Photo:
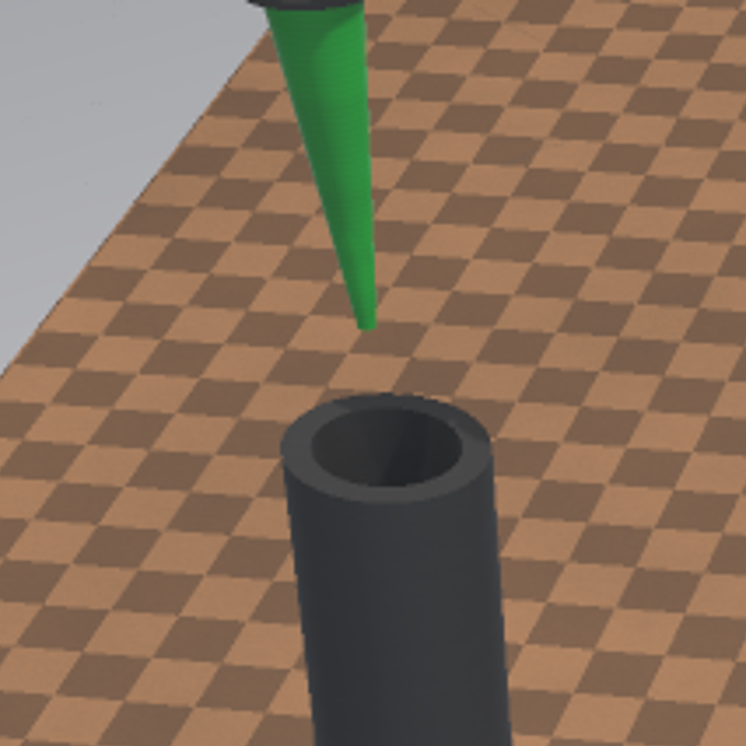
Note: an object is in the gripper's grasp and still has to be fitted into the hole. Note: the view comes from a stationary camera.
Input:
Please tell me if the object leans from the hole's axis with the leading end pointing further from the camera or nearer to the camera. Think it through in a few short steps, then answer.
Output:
If it were straight, the object would be seen about 61° from end-on
It's seen about 66° from end-on
Its back end leans 66 - 61 = 5° further from the camera, so its leading end points nearer to the camera
Answer: nearer

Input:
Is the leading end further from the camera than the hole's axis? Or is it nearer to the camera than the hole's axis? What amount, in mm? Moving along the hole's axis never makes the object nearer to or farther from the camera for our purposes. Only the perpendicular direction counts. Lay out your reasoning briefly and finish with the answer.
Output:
Leading end at x=367, y=326, hole at x=386, y=446
Gap along the axis ≈ 8.3 mm
Pushed straight in, it lands at x=376, y=429
Its miss has a component of 17.7 px further from the camera
Scale that way ≈ 7.38 px/mm
Offset = 17.7 / 7.38 = 2.4 mm
Answer: further, 2.4 mm

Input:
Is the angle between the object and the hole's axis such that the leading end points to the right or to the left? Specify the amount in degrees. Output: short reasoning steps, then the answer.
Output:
Leading end at x=367, y=326
20 mm back along its center line: x=320, y=45
If it were straight, that would be at x=341, y=55
The difference has a component of 20.2 px to the left
At about 15.41 px/mm, that's 20.2 / 15.41 = 1.3 mm
Its back end leans asin(1.3 / 20) = 4° that way, so its leading end points to the right
Answer: right, 4 degrees

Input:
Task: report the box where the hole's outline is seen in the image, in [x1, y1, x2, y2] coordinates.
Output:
[310, 408, 462, 486]

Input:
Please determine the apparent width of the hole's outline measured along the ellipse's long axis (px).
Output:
151 px

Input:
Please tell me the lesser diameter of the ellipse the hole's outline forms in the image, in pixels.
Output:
79 px

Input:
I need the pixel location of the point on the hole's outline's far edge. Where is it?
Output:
x=383, y=407
